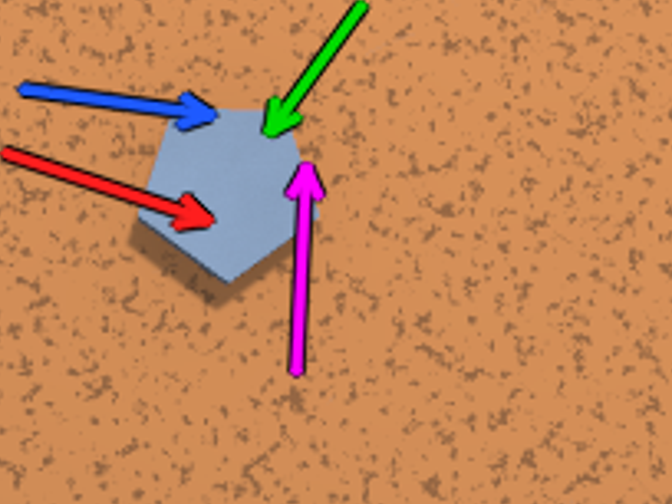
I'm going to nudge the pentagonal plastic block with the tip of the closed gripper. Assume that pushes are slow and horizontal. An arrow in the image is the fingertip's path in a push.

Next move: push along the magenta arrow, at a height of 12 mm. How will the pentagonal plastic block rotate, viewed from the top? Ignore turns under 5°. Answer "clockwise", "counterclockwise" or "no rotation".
counterclockwise
